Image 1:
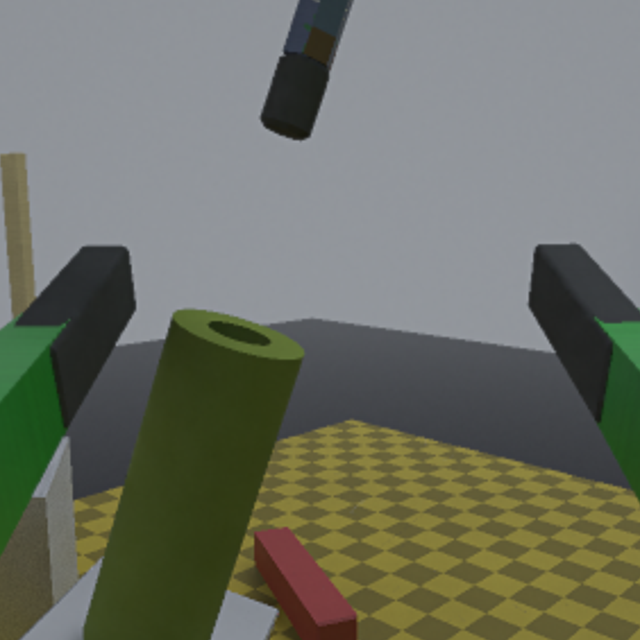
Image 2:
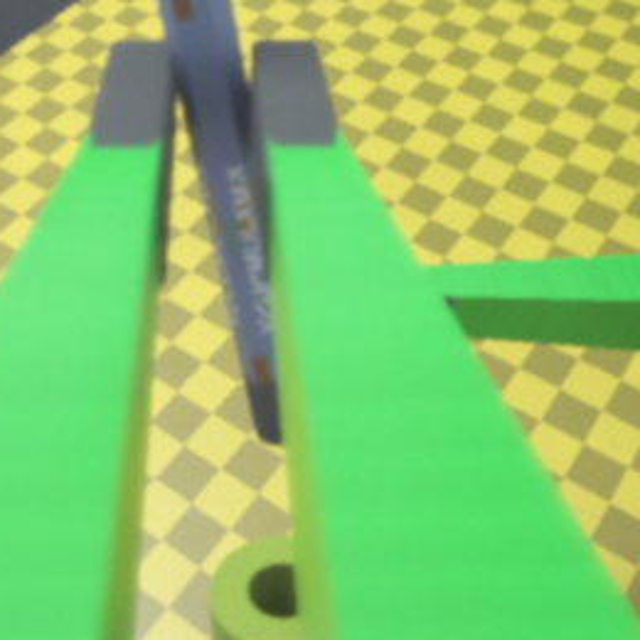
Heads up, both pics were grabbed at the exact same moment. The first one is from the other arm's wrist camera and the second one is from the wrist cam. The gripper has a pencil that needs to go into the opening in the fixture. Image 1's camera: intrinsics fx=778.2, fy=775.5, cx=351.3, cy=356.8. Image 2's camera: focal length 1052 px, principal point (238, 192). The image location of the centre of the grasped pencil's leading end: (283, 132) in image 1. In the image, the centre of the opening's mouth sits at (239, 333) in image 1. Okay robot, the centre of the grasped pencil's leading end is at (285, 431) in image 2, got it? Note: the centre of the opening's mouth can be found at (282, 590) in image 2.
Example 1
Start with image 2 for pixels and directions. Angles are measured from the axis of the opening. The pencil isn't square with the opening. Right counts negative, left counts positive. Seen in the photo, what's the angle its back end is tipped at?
9°
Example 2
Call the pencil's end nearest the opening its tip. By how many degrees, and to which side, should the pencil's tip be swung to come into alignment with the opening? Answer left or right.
9 degrees, left
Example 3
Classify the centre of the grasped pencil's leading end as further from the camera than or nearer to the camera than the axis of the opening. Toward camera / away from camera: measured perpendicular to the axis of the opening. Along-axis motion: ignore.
Nearer
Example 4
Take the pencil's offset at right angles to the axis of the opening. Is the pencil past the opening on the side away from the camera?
No
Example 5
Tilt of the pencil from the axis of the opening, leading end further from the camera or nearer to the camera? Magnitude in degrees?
1° further
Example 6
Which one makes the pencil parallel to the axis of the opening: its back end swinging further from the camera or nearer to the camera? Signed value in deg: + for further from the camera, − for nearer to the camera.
1
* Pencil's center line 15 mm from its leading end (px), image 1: (310, 48)
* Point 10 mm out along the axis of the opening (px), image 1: (255, 281)
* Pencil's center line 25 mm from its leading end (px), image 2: (256, 294)
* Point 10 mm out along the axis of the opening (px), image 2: (281, 546)
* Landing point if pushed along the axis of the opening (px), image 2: (287, 603)
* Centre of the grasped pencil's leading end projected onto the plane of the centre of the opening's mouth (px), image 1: (224, 328)
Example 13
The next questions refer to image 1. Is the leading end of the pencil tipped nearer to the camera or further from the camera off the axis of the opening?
Nearer
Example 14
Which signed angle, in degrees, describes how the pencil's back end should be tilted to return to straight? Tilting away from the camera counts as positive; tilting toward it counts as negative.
-9°
